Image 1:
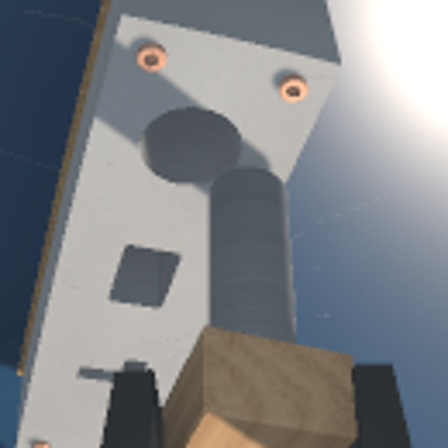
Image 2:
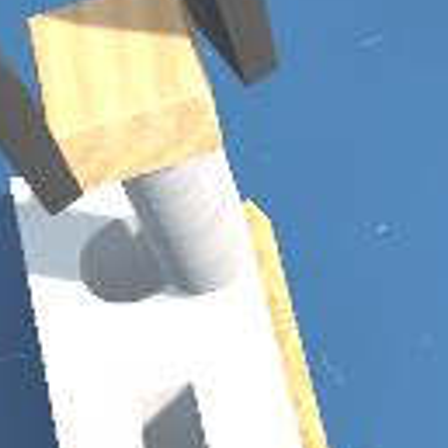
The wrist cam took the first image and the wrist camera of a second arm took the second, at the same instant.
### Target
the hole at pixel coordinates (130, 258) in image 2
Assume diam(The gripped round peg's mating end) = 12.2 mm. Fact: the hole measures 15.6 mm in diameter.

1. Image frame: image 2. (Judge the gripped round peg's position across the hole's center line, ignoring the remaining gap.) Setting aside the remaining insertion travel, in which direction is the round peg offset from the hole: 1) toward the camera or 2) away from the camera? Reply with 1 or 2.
1
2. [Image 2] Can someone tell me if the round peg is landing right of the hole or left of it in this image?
It's landing right of it.
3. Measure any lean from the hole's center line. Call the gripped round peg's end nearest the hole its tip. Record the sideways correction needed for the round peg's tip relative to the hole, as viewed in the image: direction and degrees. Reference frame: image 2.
Left, 2°
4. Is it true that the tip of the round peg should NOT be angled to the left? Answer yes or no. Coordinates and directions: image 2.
no
